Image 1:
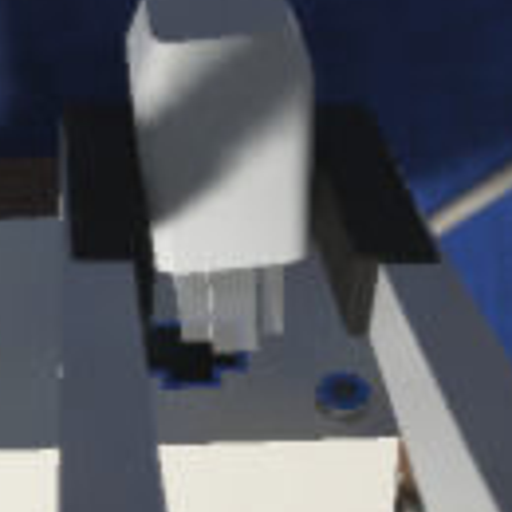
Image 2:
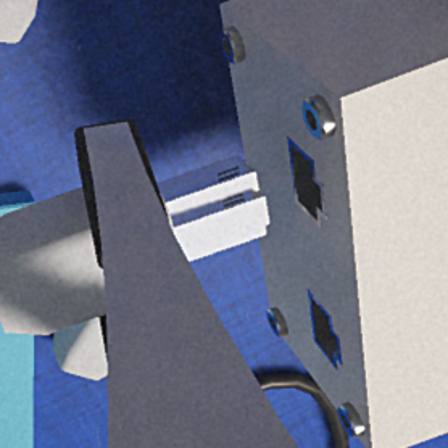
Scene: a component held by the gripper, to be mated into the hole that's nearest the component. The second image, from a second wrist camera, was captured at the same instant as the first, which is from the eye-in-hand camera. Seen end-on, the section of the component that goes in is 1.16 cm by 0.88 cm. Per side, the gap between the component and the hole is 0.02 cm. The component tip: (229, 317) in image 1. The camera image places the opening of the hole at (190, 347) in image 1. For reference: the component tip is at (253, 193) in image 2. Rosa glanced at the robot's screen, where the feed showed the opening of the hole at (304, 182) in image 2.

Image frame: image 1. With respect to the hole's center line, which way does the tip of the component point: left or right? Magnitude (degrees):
left, 1°
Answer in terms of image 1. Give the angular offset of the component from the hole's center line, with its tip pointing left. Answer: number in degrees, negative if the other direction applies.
+1
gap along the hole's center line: 10.4 mm
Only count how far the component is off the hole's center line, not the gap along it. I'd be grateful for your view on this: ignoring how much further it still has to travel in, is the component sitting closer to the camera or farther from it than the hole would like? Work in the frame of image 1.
closer
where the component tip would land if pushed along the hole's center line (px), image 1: (233, 374)
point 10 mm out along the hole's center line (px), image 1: (184, 292)
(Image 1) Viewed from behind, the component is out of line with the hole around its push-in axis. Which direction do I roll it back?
Clockwise
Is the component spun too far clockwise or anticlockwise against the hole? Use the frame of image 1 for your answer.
anticlockwise
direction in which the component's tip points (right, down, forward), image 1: [0.14, 0.76, 0.63]
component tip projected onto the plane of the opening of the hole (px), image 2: (315, 170)
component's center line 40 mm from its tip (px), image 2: (13, 277)
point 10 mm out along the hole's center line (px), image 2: (247, 203)
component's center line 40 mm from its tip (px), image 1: (215, 40)
